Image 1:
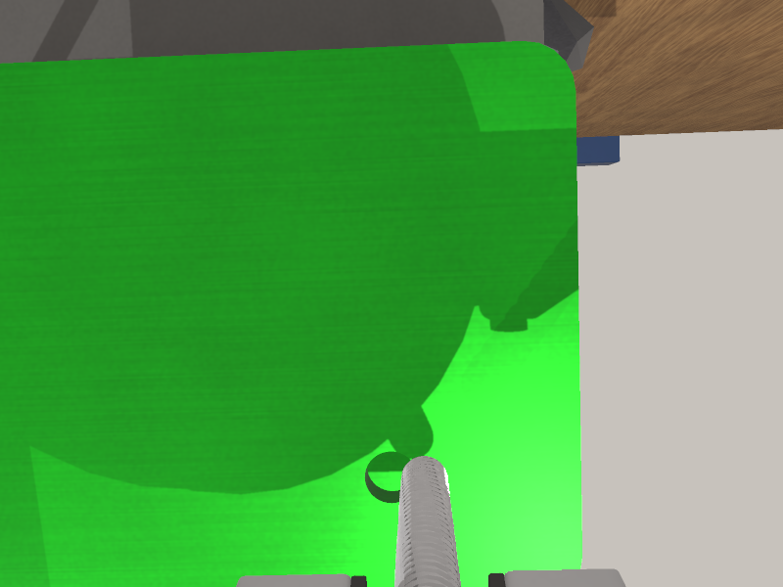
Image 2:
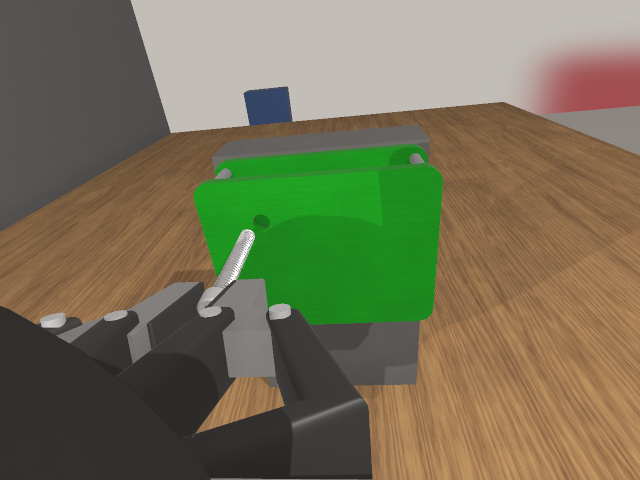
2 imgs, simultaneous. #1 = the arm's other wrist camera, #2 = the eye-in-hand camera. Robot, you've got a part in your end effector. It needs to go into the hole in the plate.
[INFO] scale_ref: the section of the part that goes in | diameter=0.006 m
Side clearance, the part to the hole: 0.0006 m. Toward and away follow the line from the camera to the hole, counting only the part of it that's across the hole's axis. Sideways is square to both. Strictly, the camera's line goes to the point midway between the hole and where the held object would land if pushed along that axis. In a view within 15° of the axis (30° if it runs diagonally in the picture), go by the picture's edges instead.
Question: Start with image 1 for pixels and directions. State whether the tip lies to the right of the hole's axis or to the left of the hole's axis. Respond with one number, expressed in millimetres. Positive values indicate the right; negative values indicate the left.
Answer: 4.3
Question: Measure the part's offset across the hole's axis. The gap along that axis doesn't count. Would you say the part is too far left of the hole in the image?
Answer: No
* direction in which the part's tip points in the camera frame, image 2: [0.06, -0.50, 0.86]
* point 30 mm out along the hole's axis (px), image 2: (243, 262)
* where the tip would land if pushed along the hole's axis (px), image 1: (423, 461)
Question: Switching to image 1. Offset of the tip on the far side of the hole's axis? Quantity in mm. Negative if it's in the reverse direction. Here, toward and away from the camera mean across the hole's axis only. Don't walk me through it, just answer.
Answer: -2.4
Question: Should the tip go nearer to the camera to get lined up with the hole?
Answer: no
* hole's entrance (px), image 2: (261, 222)
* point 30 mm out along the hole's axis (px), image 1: (381, 577)
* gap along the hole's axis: 6.7 mm
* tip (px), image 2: (248, 235)
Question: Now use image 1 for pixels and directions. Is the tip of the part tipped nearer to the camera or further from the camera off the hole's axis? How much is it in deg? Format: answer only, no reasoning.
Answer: 0°
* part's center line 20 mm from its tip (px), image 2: (234, 263)
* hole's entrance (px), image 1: (391, 477)
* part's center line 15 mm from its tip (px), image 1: (425, 522)
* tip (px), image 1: (424, 477)
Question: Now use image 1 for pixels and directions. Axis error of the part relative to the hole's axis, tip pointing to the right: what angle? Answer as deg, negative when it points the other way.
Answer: 0
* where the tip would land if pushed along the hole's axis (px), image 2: (251, 227)
